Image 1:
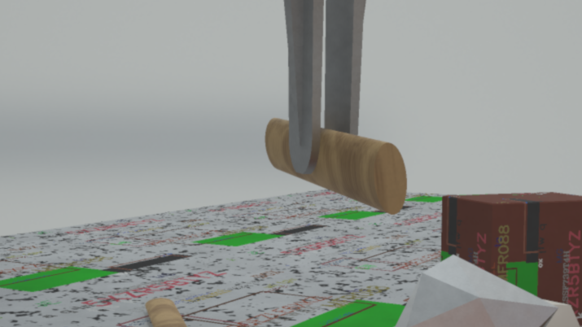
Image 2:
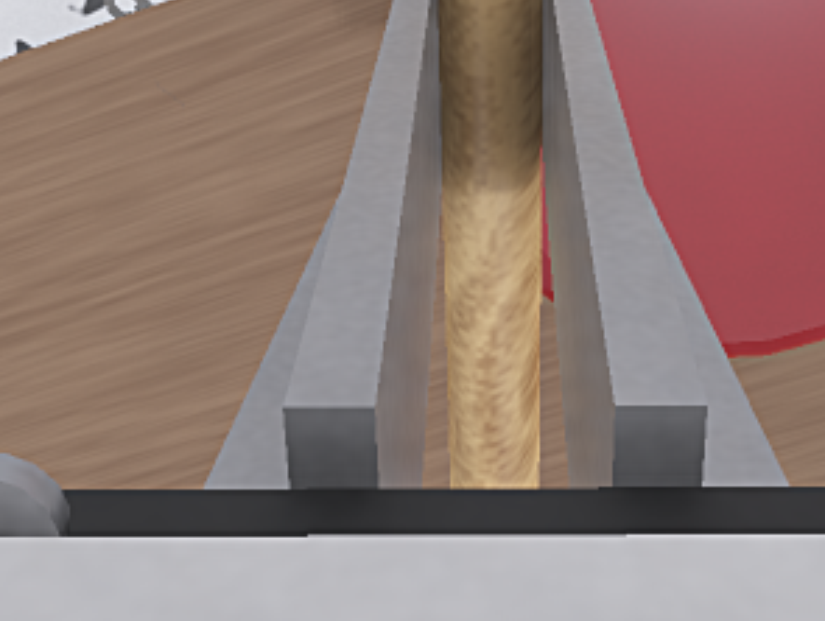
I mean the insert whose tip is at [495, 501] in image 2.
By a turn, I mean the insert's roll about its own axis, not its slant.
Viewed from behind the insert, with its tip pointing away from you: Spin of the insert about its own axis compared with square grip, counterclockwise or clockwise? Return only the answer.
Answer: clockwise
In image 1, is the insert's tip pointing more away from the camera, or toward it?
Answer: toward
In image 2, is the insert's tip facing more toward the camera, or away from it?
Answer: away
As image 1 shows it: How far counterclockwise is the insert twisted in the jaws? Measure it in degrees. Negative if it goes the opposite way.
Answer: 9
